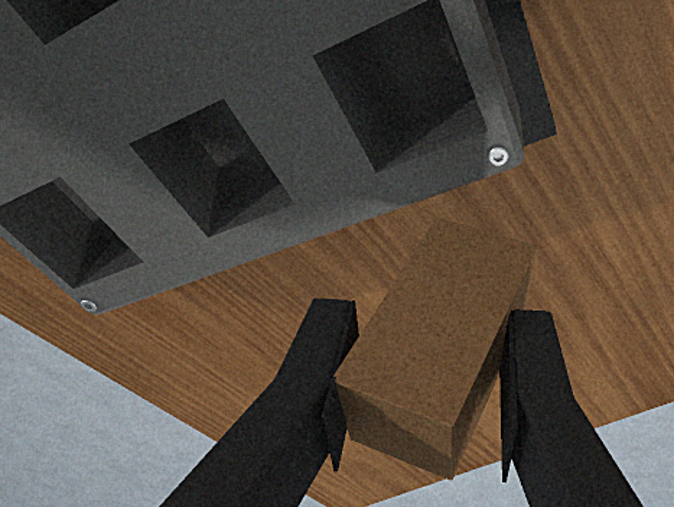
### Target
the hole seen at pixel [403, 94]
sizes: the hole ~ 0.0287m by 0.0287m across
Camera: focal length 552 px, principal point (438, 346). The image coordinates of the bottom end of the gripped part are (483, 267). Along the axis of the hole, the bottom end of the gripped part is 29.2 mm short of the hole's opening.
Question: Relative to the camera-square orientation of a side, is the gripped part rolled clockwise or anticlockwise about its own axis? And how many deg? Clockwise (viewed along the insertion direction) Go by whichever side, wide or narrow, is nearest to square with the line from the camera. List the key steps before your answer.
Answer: Across its tip, its midline runs from (437, 254) to (531, 282)
Square to the camera, that would run from (439, 244) to (527, 291)
So it's rolled about 16° anticlockwise
Answer: anticlockwise, 16°

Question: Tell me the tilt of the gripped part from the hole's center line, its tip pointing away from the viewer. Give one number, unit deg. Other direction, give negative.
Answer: -10

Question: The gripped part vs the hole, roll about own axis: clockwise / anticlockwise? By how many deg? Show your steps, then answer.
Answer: Across its tip, its midline runs from (437, 254) to (531, 282)
Matched to the hole, that would run from (442, 269) to (529, 266)
So it's rolled about 25° clockwise
Answer: clockwise, 25°

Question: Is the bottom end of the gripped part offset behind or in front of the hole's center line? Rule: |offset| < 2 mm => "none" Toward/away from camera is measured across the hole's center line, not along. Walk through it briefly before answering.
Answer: Tip at (483, 267), hole at (403, 94)
Gap along the axis ≈ 29.2 mm
Pushed straight in, it lands at (483, 195)
Its miss has a component of 90.1 px away from the viewer
Scale that way ≈ 4.1 px/mm
Offset = 90.1 / 4.1 = 22.0 mm
Answer: behind
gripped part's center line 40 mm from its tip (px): (400, 423)
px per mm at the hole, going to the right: 4.6
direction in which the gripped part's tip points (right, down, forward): [0.40, -0.75, 0.53]
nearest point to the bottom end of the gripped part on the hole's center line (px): (386, 159)
